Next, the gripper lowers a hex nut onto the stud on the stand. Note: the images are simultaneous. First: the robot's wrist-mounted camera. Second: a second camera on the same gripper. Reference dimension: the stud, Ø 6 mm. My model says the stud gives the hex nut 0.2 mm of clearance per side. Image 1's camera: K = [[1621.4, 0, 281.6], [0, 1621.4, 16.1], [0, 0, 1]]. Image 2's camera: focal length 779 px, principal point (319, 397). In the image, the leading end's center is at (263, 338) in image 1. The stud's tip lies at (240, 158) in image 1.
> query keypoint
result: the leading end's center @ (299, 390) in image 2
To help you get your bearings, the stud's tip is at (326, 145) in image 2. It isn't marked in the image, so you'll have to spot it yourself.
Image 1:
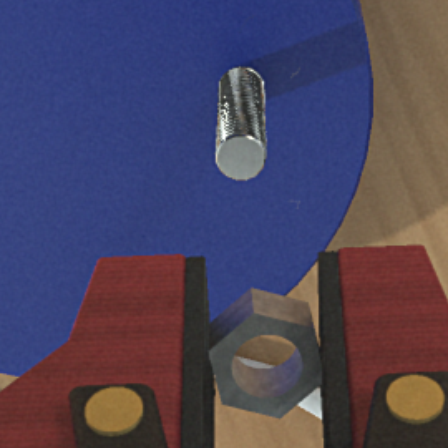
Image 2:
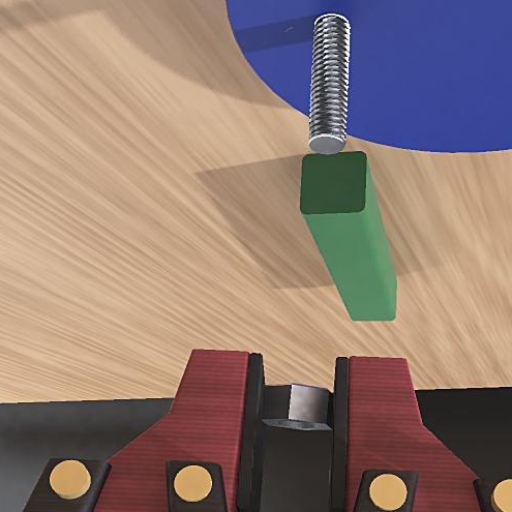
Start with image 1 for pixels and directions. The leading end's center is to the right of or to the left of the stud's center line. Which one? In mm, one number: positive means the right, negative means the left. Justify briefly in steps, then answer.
Leading end at (263, 338), stud at (240, 158)
Gap along the axis ≈ 39.1 mm
Pushed straight on, it lands at (260, 159)
Its miss has a component of 19.8 px to the right
Scale that way ≈ 8.67 px/mm
Offset = 19.8 / 8.67 = 2.3 mm
Answer: 2.3

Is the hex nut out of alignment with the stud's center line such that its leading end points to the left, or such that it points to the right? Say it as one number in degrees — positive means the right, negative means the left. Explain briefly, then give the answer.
Leading end at (263, 338)
10 mm back along its center line: (270, 395)
If it were straight, that would be at (265, 399)
The difference has a component of 5.5 px to the right
At about 11.5 px/mm, that's 5.5 / 11.5 = 0.5 mm
Its tail end leans asin(0.5 / 10) = 3° that way, so its leading end points to the left
Answer: -3

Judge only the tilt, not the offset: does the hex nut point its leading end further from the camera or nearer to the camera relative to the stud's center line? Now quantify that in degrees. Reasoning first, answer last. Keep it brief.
Leading end at (263, 338)
10 mm back along its center line: (270, 395)
If it were straight, that would be at (265, 399)
The difference has a component of 3.5 px nearer to the camera
At about 9.89 px/mm, that's 3.5 / 9.89 = 0.4 mm
Its tail end leans asin(0.4 / 10) = 2° that way, so its leading end points further from the camera
Answer: 2 degrees further

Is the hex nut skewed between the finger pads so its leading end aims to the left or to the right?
Left

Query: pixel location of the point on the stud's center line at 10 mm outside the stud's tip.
(240, 196)

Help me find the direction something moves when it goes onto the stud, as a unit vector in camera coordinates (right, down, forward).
[-0.02, -0.34, 0.94]

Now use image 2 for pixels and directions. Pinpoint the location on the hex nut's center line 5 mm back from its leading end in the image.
(296, 424)

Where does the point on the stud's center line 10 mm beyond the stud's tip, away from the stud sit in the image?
(323, 205)

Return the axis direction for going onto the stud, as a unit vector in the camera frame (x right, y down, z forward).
[0.04, -0.98, 0.20]

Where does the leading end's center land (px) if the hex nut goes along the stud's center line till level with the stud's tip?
(312, 144)
